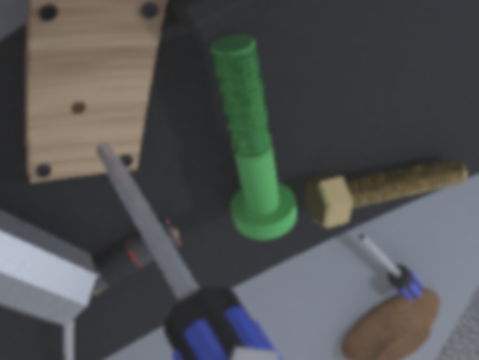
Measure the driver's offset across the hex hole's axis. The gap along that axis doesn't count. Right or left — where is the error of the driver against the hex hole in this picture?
Right
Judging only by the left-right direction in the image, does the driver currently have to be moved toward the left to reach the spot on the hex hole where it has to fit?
Yes
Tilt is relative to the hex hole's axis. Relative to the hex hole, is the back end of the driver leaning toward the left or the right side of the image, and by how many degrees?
Toward the right side, 4 degrees
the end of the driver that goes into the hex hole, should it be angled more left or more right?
right
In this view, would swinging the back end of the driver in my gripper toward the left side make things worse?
No
